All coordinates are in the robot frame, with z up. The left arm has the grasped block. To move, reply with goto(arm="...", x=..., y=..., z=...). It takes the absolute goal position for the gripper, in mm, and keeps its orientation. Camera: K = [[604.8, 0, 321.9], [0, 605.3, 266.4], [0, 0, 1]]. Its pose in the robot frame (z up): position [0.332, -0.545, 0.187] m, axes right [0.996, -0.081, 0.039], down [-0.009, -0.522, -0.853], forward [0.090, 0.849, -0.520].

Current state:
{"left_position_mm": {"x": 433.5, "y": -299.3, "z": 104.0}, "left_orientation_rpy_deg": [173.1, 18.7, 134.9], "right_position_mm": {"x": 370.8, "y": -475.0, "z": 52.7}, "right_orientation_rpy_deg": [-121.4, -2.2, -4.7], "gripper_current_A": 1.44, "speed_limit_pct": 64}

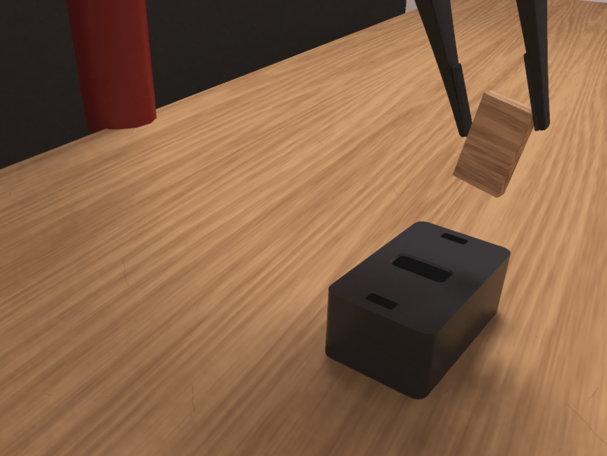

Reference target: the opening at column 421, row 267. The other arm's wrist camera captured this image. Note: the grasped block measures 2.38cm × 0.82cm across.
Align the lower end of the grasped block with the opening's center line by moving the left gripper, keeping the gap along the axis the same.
goto(arm="left", x=411.8, y=-302.2, z=104.0)

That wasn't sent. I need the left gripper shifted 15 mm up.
goto(arm="left", x=433.5, y=-299.3, z=119.0)
